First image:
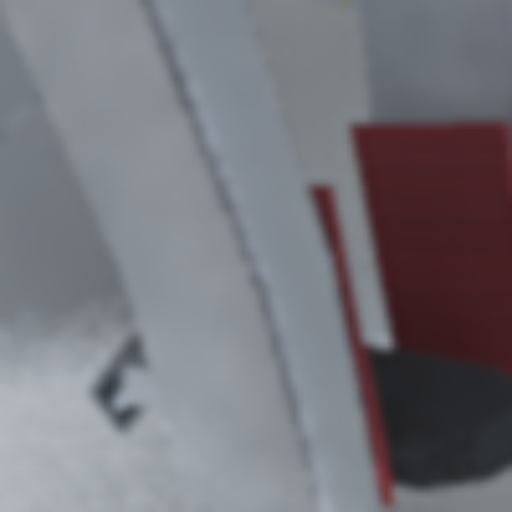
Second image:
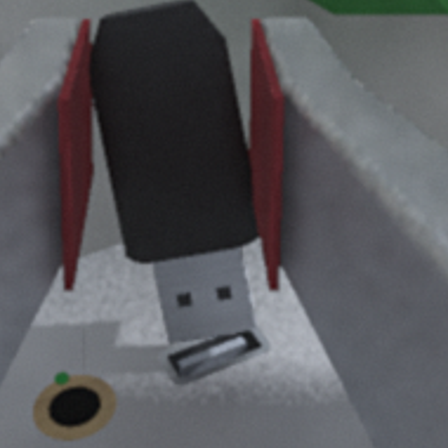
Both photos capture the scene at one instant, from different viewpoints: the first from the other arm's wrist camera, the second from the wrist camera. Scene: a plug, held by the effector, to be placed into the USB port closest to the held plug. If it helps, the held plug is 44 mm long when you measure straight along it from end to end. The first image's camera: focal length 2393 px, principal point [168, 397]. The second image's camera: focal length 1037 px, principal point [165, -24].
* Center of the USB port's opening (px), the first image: [141, 371]
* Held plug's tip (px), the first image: [161, 367]
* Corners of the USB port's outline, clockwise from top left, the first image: [159, 317], [184, 351], [122, 425], [95, 391]
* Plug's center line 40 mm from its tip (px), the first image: [473, 431]
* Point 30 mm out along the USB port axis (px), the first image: [324, 337]
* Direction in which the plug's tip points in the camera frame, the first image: [-0.76, -0.16, 0.63]
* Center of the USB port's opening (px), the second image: [214, 351]
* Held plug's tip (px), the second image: [212, 330]
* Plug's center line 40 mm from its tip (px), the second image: [153, 40]
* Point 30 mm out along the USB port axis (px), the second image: [196, 164]
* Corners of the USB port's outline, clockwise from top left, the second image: [165, 356], [247, 324], [263, 347], [180, 380]
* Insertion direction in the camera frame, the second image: [0.09, 0.92, 0.39]
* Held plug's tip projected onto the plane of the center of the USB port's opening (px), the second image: [214, 351]
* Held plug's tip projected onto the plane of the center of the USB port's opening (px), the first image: [140, 371]
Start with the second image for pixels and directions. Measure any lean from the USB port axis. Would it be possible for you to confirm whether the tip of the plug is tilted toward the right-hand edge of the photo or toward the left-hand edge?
It is tilted toward the right-hand edge.
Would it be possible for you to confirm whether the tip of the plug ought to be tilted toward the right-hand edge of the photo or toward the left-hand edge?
It ought to be tilted toward the left-hand edge.
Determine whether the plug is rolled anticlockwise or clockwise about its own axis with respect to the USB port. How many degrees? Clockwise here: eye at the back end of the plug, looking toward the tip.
Clockwise, 24 deg
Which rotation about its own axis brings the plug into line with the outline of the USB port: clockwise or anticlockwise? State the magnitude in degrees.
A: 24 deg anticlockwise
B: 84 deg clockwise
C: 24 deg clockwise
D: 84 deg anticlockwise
A
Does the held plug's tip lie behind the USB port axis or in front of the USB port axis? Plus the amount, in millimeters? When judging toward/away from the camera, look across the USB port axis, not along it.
0.0 mm
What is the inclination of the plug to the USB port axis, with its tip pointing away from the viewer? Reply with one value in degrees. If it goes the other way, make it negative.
-18
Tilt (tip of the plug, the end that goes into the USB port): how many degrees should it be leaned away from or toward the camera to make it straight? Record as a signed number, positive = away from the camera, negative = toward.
18°
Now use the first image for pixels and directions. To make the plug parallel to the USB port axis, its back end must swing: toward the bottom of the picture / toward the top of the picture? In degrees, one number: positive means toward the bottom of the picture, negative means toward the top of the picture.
-17
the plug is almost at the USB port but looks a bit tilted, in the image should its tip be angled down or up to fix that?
its tip should be angled down.
